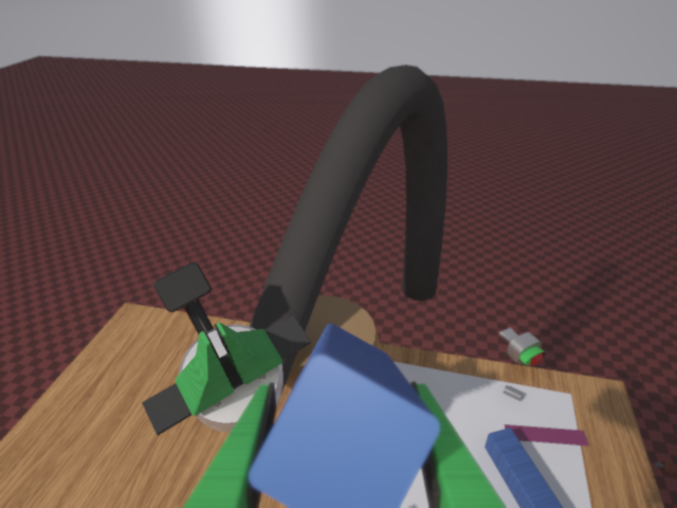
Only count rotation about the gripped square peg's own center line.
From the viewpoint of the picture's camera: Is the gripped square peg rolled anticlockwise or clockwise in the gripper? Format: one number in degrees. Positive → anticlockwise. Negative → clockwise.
-29
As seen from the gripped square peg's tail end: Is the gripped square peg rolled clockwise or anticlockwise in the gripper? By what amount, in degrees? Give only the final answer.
29° clockwise
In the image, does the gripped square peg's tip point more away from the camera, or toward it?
away
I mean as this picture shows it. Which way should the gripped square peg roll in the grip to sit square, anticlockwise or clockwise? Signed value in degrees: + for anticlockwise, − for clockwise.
29
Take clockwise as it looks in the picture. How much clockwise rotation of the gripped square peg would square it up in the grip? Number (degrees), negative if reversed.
-29
